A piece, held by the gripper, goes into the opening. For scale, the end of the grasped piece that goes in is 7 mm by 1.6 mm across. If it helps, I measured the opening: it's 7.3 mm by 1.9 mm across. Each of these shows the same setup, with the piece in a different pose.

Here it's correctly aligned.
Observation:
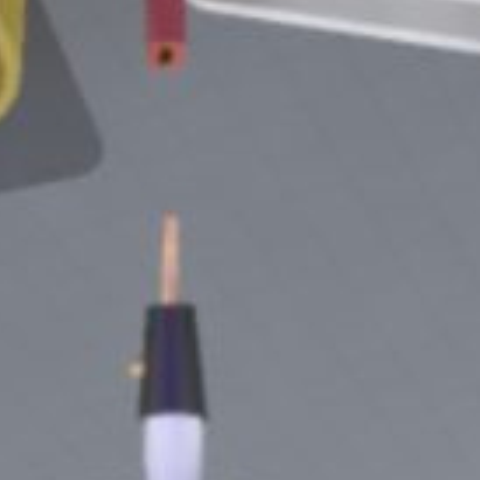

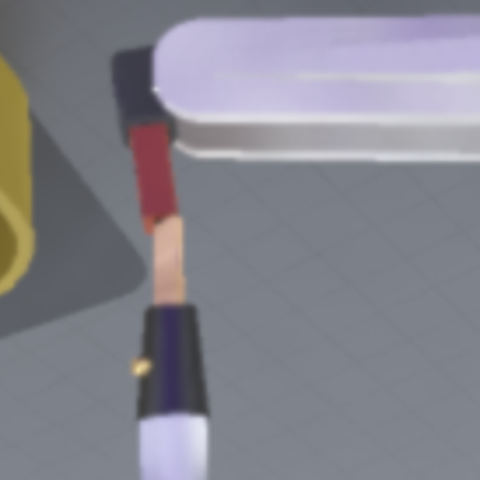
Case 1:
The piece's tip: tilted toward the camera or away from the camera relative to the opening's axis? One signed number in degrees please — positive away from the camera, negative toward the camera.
0
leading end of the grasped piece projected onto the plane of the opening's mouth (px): (168, 219)

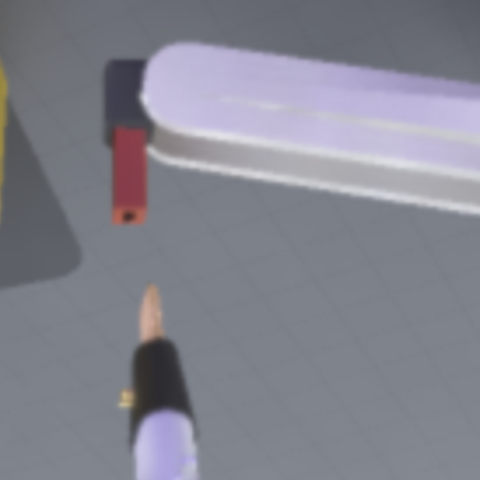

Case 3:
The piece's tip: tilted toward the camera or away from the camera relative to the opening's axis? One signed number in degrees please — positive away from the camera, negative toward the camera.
35
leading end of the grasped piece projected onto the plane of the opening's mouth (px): (148, 212)

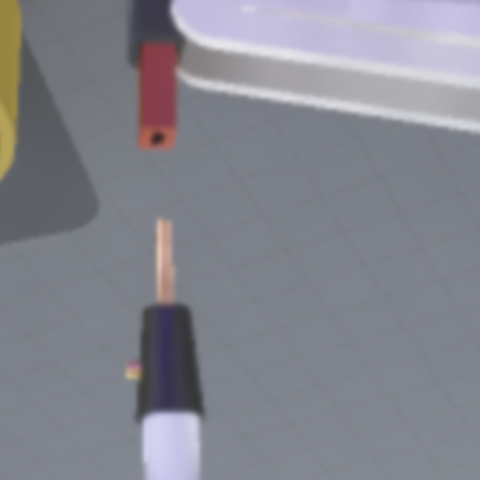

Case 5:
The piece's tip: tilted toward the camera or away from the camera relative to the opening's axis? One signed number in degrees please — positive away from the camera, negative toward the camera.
4
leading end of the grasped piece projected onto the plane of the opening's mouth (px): (162, 129)

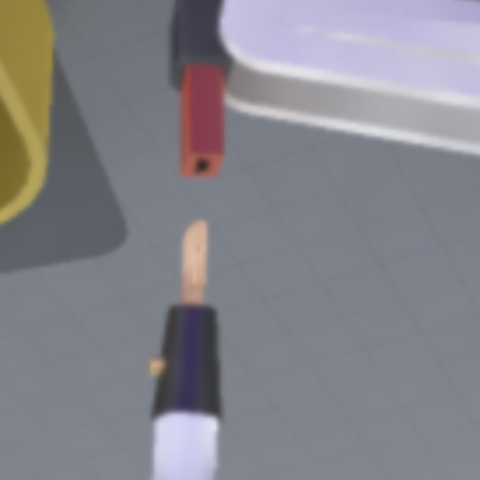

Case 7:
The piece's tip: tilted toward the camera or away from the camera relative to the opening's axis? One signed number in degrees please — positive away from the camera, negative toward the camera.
2
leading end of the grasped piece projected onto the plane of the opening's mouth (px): (196, 175)

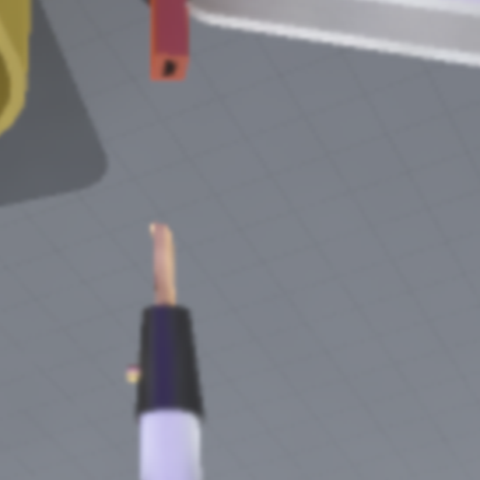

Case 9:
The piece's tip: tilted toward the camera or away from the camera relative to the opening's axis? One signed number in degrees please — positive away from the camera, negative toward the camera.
6
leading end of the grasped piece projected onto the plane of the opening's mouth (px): (160, 68)

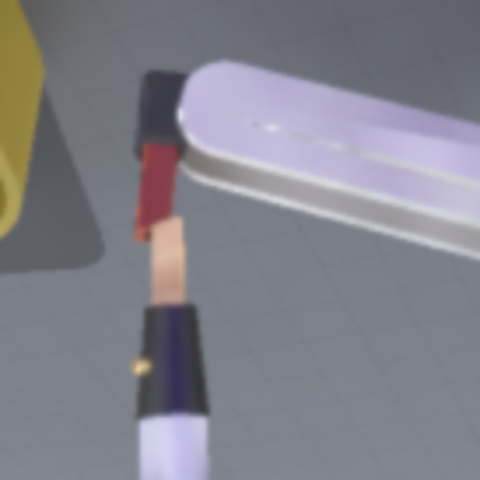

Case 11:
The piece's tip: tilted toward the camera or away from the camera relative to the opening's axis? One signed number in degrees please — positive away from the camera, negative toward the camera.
2
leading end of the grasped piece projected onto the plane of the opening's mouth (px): (170, 210)
